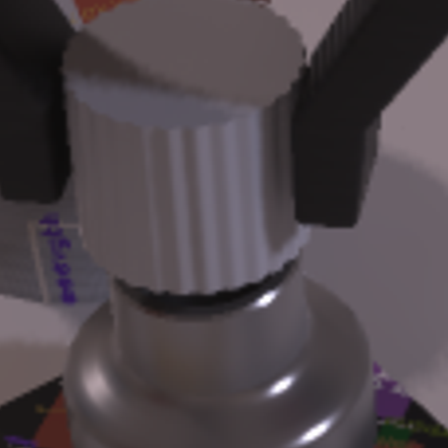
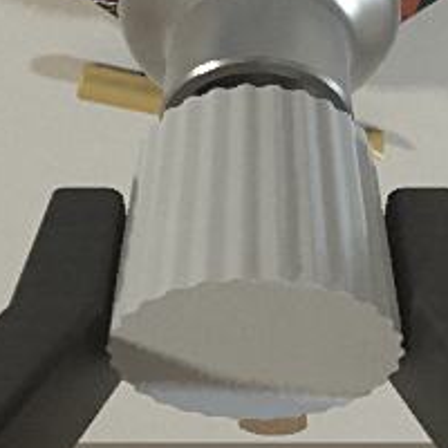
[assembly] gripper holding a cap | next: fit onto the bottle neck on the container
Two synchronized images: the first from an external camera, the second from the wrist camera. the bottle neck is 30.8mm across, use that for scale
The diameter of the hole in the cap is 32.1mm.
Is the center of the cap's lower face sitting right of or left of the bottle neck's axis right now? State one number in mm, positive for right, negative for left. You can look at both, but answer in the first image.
-0.4

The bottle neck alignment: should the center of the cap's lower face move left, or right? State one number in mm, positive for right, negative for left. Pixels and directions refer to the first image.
0.4

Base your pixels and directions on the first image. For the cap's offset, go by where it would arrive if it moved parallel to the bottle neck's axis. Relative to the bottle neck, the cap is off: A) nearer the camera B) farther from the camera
A

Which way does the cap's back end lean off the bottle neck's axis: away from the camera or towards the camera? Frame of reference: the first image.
Away

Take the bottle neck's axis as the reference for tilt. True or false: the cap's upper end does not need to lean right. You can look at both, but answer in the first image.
true

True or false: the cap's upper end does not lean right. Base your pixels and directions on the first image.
false

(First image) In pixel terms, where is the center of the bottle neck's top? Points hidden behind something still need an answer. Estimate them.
[202, 253]

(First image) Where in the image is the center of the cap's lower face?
[196, 221]

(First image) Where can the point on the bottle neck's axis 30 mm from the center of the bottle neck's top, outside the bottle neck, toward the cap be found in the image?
[184, 101]

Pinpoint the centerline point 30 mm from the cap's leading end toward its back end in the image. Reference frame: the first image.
[183, 59]

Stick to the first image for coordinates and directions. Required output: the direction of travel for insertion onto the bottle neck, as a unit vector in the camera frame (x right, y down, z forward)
[0.05, 0.69, 0.72]

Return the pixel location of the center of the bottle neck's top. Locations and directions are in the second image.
[256, 128]

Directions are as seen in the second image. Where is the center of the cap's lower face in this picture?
[255, 171]

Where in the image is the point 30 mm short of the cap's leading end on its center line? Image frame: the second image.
[255, 356]

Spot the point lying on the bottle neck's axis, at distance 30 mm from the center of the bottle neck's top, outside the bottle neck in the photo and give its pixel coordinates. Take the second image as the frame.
[252, 303]

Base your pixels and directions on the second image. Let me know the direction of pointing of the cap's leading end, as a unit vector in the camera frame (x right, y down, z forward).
[0.00, -0.70, 0.71]

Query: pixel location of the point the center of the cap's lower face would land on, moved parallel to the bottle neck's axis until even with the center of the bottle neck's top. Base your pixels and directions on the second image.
[256, 134]

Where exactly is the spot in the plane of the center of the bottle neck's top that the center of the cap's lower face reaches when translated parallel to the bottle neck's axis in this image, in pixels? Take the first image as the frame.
[201, 258]
